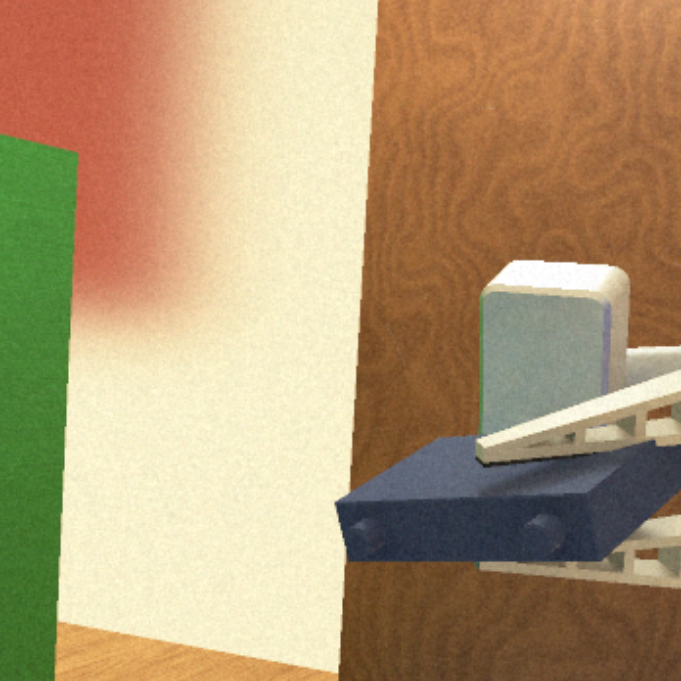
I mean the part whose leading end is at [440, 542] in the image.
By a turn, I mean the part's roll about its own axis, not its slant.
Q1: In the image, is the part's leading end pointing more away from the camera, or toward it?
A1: Toward
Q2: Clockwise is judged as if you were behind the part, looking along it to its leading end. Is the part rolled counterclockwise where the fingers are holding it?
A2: No
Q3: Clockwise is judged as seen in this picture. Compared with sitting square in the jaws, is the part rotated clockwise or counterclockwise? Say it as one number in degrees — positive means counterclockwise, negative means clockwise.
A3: 16
